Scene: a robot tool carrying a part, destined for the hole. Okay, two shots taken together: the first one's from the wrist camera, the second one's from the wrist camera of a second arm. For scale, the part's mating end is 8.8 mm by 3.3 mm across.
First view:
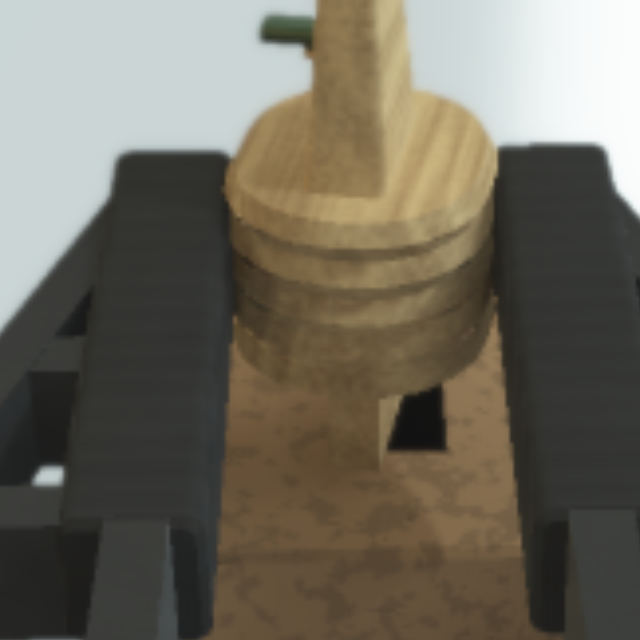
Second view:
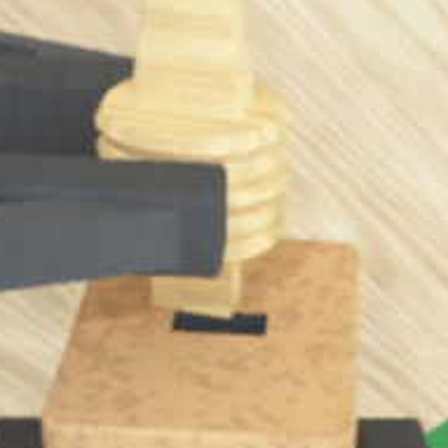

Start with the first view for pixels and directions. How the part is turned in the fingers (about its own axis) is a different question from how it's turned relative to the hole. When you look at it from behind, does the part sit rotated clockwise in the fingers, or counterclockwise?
clockwise
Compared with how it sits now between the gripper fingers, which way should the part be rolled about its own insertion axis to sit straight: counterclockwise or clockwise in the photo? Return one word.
counterclockwise
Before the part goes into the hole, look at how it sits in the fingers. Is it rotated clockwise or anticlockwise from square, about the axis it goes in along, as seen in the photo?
It's rotated clockwise from square.
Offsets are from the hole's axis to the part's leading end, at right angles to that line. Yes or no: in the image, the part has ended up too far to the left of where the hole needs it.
Yes
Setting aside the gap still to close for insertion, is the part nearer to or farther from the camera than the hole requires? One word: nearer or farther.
nearer
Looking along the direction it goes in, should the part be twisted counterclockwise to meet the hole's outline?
Yes.
